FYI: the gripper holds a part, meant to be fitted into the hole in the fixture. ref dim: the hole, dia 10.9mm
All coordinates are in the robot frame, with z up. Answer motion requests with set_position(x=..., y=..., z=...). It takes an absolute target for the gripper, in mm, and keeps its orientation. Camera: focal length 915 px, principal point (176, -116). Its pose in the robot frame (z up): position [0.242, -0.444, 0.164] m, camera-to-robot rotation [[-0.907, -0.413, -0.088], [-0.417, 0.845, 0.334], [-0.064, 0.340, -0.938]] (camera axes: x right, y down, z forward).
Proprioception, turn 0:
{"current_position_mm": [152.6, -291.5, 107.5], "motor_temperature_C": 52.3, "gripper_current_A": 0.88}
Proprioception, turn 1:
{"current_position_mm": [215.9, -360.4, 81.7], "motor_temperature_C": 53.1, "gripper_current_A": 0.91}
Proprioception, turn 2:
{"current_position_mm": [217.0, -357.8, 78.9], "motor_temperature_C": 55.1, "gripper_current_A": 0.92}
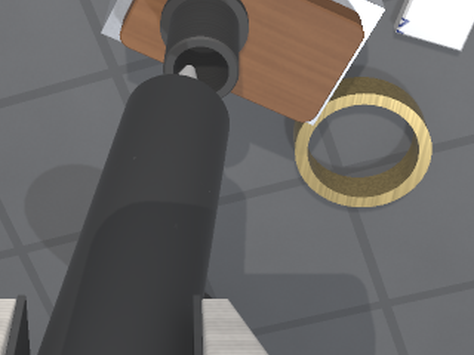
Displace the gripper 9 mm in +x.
set_position(x=226.0, y=-357.8, z=78.9)
